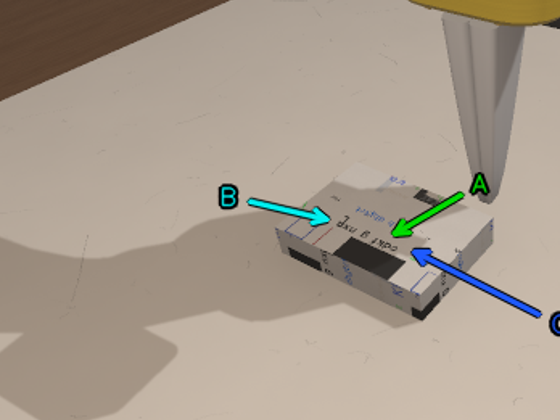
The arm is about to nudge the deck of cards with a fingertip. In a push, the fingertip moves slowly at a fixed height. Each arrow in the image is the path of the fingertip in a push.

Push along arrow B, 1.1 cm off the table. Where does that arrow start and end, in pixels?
From (250, 201) to (326, 219)

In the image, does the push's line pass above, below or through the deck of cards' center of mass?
Through it

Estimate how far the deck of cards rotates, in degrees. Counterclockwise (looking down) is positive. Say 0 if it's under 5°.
0
